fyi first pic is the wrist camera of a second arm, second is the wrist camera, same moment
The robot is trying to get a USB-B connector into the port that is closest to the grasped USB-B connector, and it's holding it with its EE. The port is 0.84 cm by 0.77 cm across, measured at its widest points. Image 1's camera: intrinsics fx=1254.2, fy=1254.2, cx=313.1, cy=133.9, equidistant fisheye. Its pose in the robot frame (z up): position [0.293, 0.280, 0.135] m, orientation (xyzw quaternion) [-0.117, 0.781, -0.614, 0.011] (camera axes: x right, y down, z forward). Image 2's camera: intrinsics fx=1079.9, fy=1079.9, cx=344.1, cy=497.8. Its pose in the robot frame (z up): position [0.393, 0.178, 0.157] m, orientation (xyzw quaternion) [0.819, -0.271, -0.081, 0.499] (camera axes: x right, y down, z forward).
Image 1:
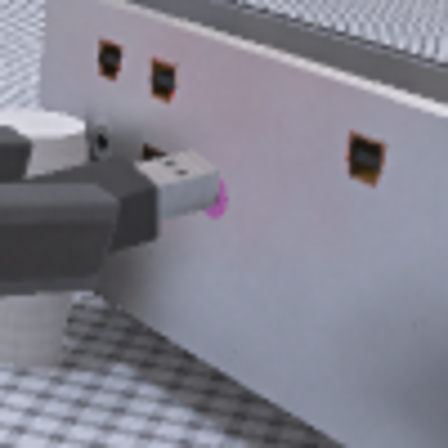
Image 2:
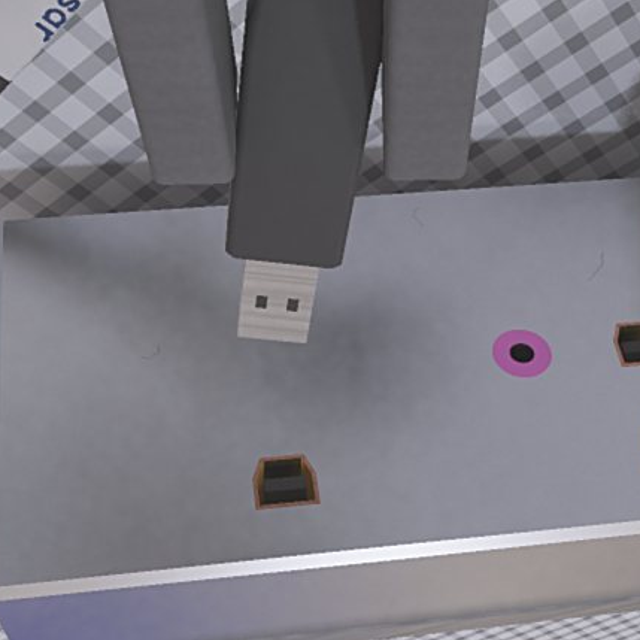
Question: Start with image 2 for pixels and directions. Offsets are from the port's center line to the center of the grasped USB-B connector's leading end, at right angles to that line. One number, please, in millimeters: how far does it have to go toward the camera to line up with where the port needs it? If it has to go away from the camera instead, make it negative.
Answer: -1.2 mm

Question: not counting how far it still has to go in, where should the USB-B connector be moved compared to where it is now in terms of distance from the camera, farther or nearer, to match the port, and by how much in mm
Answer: farther, 1.2 mm

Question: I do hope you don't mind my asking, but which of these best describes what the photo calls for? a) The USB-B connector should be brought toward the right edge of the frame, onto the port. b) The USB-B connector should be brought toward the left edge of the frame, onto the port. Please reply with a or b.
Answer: a

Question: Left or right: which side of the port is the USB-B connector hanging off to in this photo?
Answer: left

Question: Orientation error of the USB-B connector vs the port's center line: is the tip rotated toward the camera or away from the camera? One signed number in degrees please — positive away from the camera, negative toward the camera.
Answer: -10

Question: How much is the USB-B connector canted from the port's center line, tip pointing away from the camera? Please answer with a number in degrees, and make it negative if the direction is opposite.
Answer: -10

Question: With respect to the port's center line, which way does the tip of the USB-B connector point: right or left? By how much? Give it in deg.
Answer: left, 7°

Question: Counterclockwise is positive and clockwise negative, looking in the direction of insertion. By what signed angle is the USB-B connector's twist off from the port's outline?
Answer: -7°

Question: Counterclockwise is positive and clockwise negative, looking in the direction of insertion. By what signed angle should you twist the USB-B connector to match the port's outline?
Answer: +7°
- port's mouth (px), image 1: (364, 159)
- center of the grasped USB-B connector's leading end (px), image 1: (206, 179)
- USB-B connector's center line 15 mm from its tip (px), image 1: (124, 200)
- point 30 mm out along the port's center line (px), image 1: (242, 177)
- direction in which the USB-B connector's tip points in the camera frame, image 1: [0.81, -0.20, 0.54]
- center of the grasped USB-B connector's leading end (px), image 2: (272, 320)
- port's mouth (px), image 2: (284, 481)
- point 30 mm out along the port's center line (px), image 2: (284, 359)
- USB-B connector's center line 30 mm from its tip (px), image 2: (304, 86)
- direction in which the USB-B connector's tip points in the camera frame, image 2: [-0.16, 0.64, 0.75]
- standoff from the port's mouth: 3.92 cm
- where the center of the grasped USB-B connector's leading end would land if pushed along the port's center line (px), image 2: (275, 488)
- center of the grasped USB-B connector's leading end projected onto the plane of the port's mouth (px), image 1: (371, 156)
